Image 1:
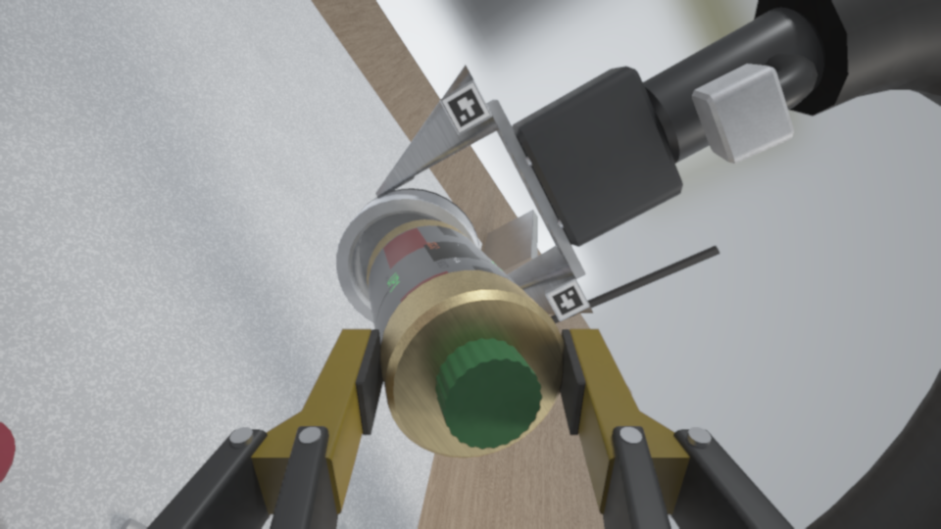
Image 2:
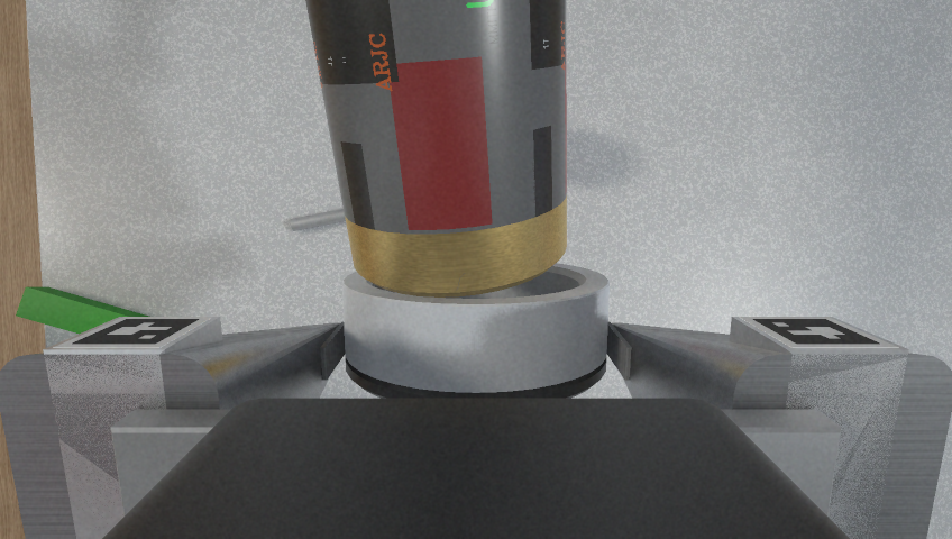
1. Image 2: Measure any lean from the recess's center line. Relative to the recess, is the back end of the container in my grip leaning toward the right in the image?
No
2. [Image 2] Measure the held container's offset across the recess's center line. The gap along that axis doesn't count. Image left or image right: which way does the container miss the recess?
Image left
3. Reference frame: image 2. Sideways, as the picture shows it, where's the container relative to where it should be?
Too far left
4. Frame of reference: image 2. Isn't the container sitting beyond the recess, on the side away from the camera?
No
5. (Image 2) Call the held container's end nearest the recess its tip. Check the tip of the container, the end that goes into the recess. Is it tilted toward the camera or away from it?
Away from it
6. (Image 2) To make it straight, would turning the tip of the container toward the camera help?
Yes
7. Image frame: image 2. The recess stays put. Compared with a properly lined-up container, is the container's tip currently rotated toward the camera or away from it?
The tip is rotated 14.3° away from the camera.
